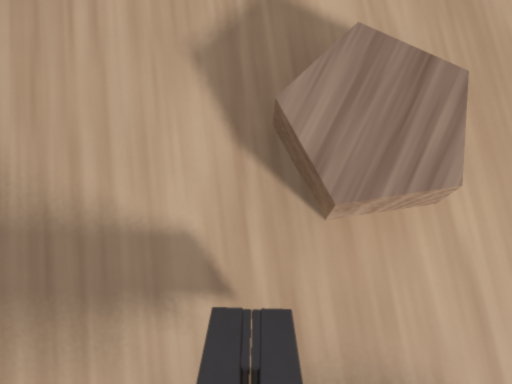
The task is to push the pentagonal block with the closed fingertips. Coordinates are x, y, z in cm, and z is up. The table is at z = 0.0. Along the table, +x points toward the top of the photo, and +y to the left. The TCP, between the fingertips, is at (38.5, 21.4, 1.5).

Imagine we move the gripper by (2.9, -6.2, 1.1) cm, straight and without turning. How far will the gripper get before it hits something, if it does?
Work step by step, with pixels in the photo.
Path of the gripper's tip: (251, 324) to (491, 209)
Height above the table: 1.5 cm to 2.7 cm
Nothing is in the way.
Answer: All the way
